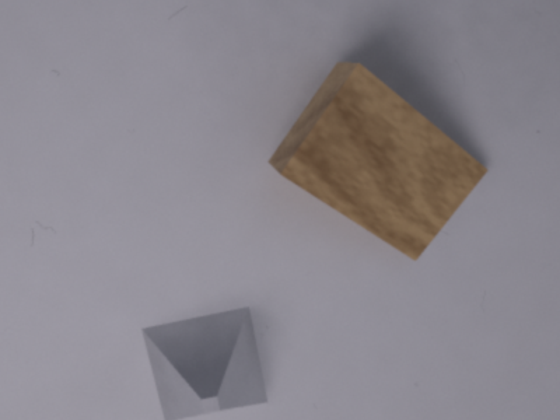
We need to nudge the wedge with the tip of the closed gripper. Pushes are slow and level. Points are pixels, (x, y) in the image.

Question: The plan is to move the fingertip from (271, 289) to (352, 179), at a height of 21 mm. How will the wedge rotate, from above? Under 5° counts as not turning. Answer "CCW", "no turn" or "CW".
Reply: no turn
